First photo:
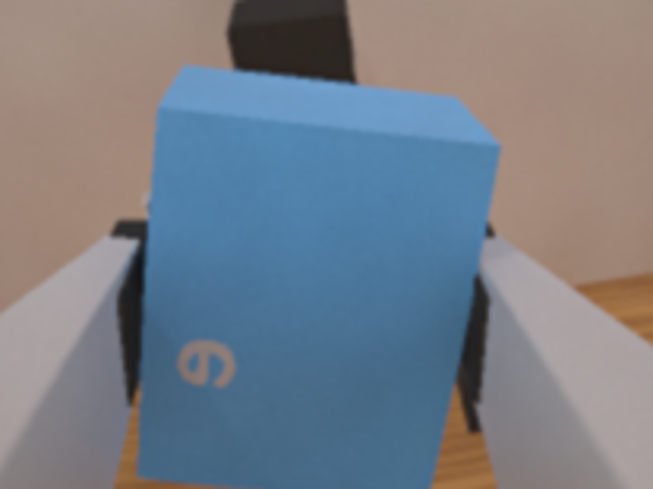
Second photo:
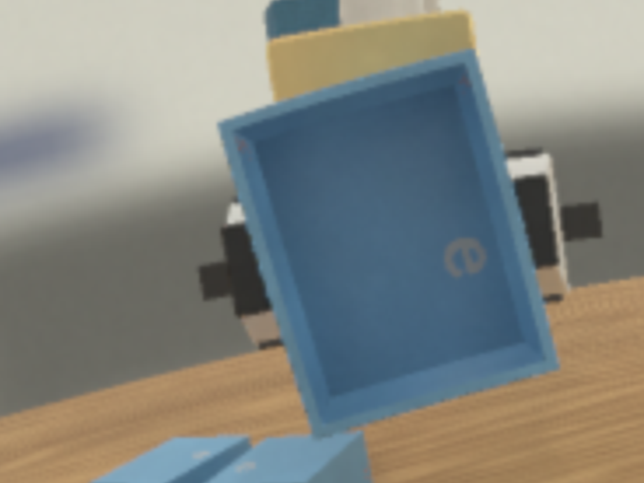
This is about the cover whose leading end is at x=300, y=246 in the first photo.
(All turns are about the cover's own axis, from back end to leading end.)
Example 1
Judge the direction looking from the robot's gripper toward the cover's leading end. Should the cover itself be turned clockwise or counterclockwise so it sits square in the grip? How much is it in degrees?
7 degrees counterclockwise
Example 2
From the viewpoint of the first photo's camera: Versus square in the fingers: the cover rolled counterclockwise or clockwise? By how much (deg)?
7 degrees clockwise
